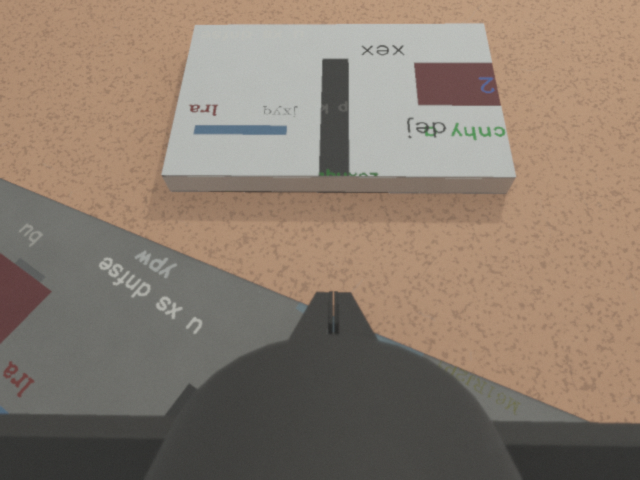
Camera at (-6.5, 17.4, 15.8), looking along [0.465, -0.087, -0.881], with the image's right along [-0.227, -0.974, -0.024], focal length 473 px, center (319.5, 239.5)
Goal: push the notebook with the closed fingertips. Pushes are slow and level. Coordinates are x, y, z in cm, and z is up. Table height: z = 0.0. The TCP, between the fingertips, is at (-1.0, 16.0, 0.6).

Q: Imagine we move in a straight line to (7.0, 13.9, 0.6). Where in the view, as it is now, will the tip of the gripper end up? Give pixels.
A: (337, 118)

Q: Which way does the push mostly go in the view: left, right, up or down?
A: up

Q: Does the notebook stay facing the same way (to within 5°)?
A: Yes.
